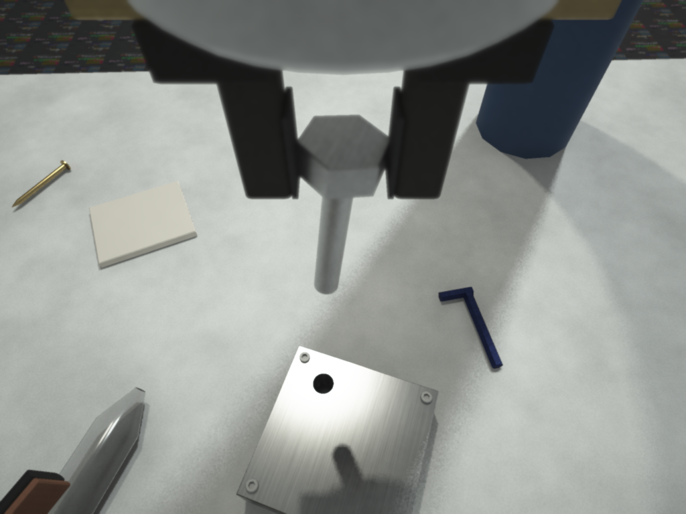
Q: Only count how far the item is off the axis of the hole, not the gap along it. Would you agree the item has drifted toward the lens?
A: No
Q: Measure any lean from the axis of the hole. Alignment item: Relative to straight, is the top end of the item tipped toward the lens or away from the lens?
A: The top end is tipped 3° away from the lens.
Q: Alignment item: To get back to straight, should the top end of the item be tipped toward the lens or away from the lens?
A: The top end should be tipped 3° toward the lens.
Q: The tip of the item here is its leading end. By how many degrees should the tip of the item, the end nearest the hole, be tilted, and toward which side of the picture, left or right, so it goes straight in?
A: 6° to the right
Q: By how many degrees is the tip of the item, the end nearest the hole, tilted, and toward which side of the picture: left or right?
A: 6° to the left
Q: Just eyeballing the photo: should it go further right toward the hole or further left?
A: It should go further left.
